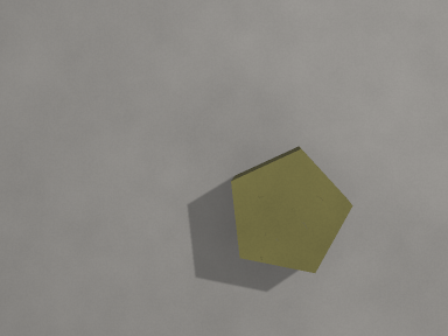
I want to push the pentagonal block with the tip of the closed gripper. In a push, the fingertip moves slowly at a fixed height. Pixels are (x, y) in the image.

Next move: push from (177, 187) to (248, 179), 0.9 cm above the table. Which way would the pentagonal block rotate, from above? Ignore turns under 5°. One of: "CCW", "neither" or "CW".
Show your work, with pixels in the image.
In the image, it goes mostly right.
The center of mass is at (287, 209).
The push's line passes above the center of mass.
Pushing right, above the center of mass, turns it clockwise.
Answer: CW
